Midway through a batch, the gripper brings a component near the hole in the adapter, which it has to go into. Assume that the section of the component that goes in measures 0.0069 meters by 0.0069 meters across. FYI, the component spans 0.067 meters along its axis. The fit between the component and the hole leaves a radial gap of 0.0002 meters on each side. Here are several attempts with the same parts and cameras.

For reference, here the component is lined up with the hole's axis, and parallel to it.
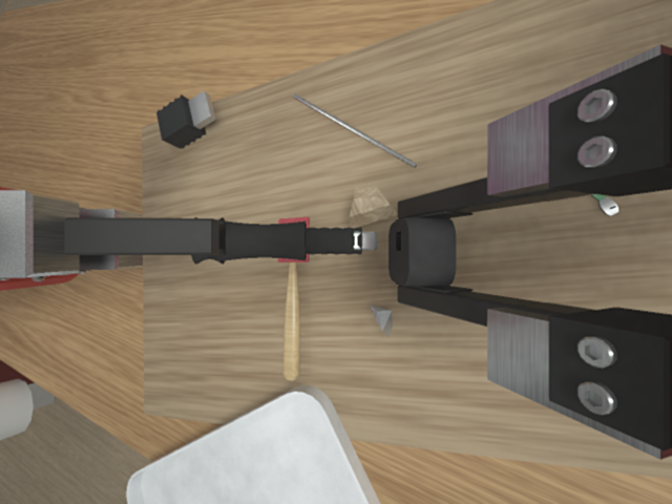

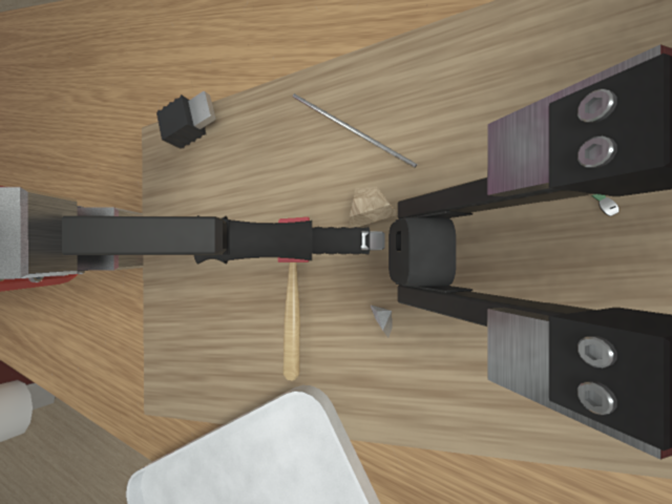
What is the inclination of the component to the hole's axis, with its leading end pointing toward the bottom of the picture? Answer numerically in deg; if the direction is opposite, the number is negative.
0
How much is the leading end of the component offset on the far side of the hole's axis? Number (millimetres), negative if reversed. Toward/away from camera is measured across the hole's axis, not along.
-1.5
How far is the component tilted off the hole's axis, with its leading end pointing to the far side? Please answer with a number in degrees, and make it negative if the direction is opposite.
2
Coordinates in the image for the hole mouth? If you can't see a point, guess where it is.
(398, 241)

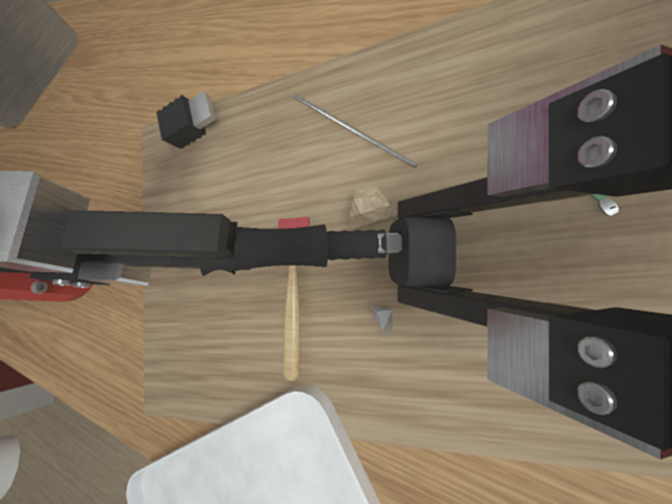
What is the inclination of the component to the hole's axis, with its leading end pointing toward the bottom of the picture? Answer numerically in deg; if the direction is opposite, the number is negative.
-2
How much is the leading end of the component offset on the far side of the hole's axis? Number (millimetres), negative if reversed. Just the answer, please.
-6.3
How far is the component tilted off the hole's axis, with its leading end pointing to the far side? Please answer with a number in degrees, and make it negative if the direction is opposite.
5
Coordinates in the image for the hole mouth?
(398, 241)

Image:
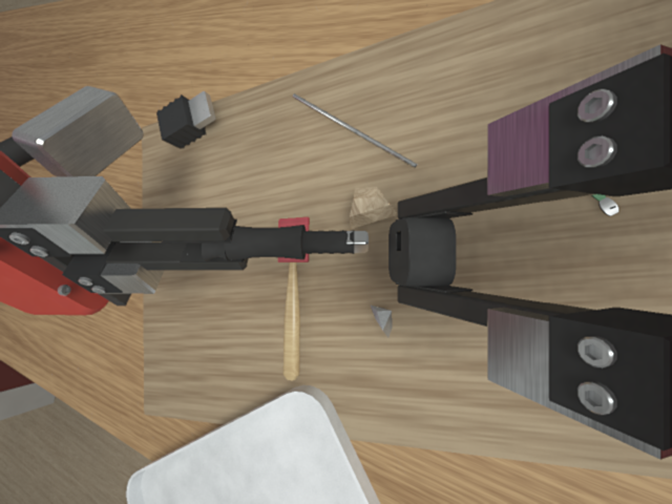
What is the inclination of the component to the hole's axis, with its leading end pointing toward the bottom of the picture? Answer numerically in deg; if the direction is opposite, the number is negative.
0
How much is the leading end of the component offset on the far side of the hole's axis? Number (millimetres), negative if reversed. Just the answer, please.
8.9
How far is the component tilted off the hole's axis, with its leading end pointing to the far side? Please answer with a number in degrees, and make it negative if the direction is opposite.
-6
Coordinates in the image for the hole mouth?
(398, 241)

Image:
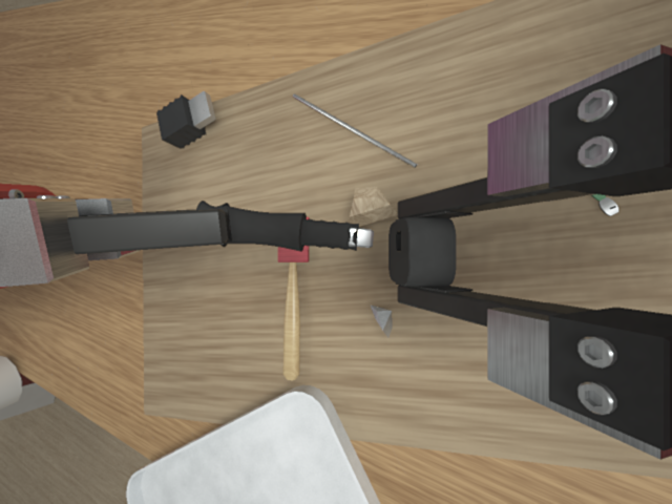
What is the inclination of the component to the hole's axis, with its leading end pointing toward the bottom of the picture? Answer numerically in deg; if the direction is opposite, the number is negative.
5
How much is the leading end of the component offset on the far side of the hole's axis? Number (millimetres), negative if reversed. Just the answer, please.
-1.7
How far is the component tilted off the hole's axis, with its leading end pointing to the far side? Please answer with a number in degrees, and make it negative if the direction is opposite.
-7
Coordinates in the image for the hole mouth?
(398, 241)

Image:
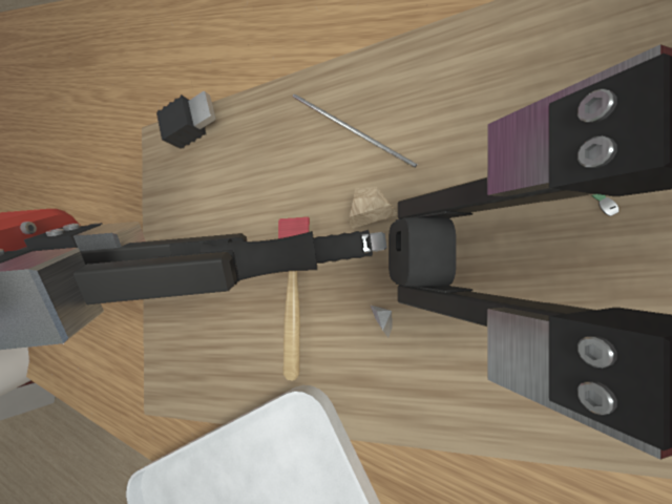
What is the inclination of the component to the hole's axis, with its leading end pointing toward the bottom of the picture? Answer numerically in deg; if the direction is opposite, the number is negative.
-8
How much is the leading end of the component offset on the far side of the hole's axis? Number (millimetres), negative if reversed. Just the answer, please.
-0.1
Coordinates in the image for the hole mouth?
(398, 241)

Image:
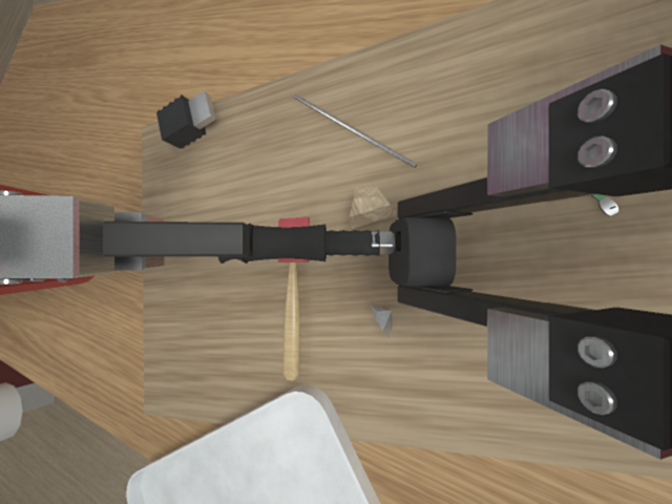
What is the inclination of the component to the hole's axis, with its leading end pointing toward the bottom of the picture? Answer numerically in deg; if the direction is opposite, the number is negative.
0
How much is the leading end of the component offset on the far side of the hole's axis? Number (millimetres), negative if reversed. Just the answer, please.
2.2
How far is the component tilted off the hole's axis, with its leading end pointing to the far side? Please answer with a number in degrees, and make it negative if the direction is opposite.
-5
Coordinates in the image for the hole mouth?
(398, 241)
